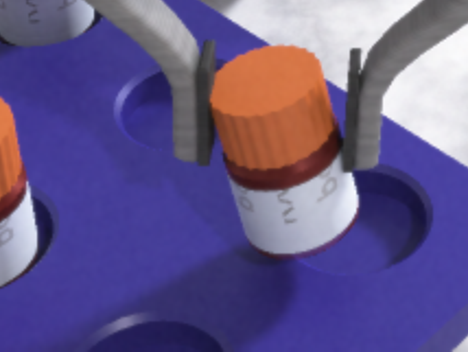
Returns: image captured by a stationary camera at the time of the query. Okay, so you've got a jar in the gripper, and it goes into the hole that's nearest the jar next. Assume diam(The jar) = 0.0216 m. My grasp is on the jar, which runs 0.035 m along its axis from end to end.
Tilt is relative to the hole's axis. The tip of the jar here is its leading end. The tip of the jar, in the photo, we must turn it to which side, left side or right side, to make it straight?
left

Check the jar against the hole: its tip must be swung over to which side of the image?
Left

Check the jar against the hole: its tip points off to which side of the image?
Right

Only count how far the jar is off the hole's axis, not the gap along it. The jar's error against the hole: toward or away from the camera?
Toward

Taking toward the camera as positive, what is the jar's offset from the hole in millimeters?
8.4 mm

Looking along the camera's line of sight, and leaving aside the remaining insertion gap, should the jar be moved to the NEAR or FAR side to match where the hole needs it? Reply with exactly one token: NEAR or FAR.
FAR

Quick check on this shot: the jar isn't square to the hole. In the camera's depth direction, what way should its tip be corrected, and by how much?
Away from the camera, 4°

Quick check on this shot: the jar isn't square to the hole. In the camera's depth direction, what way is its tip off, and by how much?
Toward the camera, 4°

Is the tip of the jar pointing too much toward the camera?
Yes

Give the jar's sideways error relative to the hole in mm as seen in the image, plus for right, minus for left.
-9.9 mm

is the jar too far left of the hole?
yes

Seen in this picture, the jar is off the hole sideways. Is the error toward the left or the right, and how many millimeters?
Toward the left, 9.9 mm
